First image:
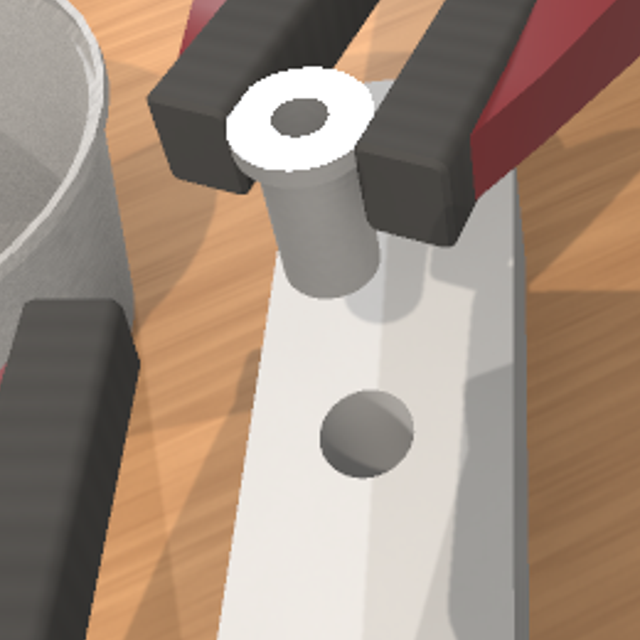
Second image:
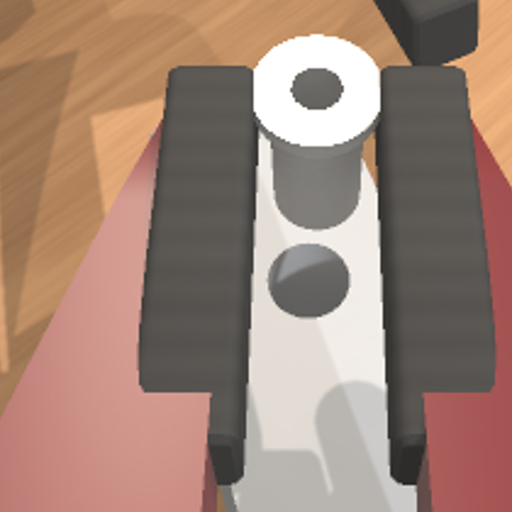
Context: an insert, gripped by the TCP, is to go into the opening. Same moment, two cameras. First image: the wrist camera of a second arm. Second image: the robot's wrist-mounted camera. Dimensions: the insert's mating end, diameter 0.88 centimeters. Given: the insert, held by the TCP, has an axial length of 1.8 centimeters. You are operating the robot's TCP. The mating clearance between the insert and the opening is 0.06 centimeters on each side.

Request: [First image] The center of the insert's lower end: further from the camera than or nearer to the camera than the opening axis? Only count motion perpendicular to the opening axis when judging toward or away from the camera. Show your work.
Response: The first image: tip at [332, 260], opening at [366, 433]
The second image: tip at [316, 190], opening at [308, 279]
Let g be the gap along the axis, d the offset away from the first image's camera, and s the offset to the right in the first image
s ≈ 2.1 mm
In the first image it looks 15.4 mm out along the axis: 0.47 g + 0.88 d - 0.02 s = 15.4
In the second image it looks 8.6 mm out along the axis: 0.5 g - 0.67 d - 0.54 s = 8.6
Solving: g = 25.1 mm, d = 4.2 mm
Final answer: further
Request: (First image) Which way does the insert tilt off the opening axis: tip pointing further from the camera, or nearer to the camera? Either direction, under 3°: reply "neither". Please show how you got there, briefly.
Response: If it were straight, the insert would be seen about 37° from end-on
It's seen about 41° from end-on
Its tail end leans 41 - 37 = 4° further from the camera, so its tip points nearer to the camera
Final answer: nearer
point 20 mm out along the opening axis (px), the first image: [331, 332]
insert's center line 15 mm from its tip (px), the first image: [305, 142]
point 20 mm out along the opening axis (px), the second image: [307, 181]
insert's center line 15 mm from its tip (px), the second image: [316, 106]
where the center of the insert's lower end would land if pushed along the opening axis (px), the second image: [317, 314]
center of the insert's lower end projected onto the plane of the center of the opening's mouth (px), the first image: [374, 393]
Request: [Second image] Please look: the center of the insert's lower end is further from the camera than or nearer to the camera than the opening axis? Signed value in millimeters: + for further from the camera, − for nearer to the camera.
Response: -4.5
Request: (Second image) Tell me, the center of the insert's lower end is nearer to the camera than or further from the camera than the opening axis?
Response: nearer
